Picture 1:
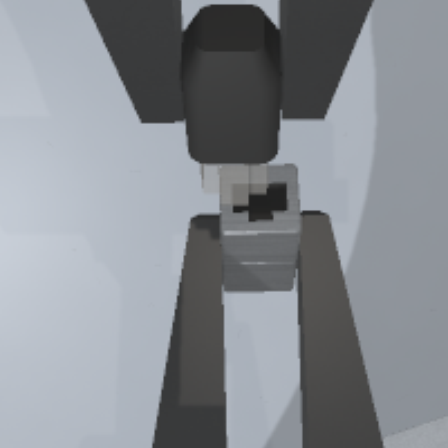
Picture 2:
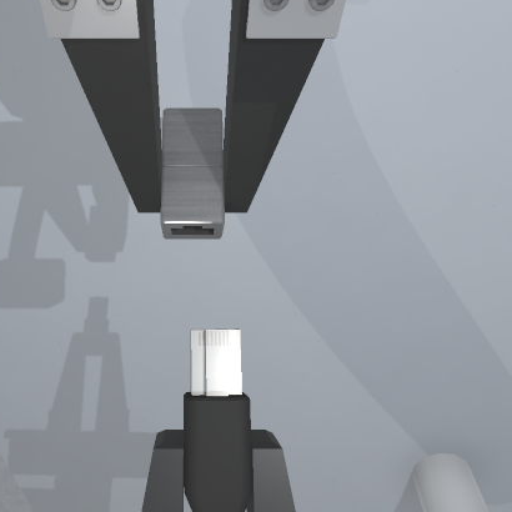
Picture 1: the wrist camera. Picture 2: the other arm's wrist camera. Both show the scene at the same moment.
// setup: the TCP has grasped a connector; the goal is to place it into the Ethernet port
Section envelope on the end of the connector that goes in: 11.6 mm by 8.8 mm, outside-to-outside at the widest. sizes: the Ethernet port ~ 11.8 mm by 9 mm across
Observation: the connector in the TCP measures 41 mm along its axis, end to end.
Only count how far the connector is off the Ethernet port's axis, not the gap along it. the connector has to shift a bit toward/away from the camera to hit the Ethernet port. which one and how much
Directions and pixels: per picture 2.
away, 10.2 mm
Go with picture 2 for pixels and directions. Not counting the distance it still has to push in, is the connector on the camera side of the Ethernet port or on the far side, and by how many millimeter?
On the camera side, 10.2 mm.
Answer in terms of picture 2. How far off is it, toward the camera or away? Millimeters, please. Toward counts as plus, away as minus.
+10.2 mm
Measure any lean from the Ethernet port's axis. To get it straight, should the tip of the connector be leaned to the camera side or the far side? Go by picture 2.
Lean it 5° to the far side.
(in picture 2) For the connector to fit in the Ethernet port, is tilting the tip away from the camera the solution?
Yes
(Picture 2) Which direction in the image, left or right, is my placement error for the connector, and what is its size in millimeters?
Right, 5.6 mm
